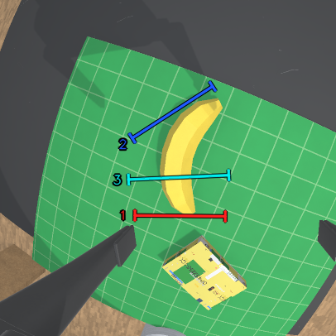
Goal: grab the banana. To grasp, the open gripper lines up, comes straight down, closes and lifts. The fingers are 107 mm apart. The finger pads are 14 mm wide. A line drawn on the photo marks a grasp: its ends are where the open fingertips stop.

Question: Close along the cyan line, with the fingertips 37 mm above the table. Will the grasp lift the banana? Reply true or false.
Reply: false
